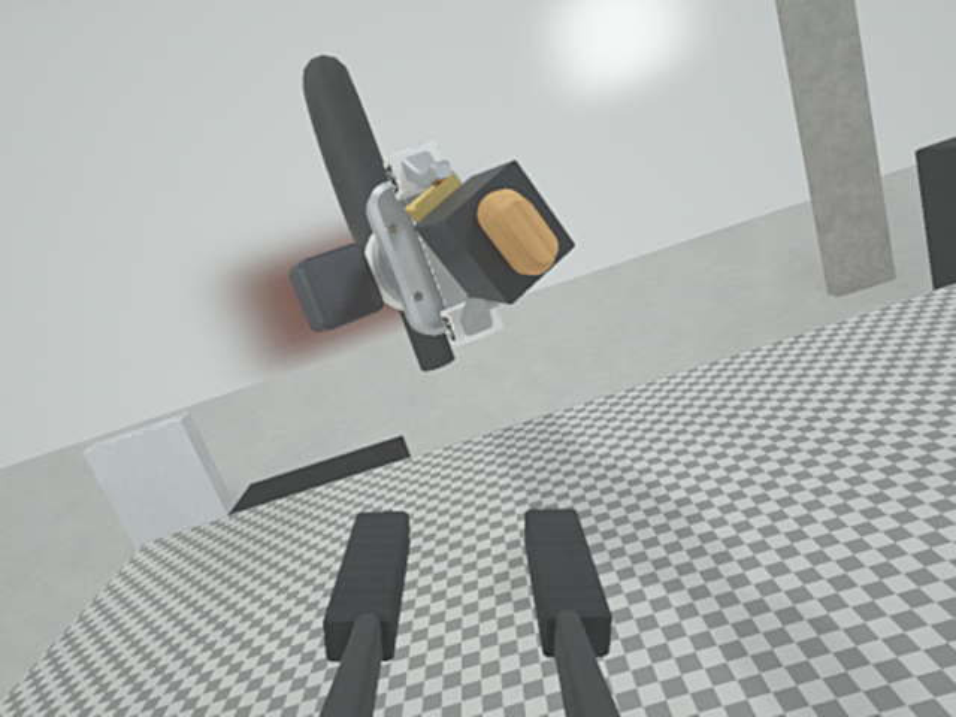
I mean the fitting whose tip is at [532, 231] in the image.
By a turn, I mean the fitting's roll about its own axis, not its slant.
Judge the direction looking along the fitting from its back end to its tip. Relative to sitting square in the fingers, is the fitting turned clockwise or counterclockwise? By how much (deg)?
Clockwise, 20°
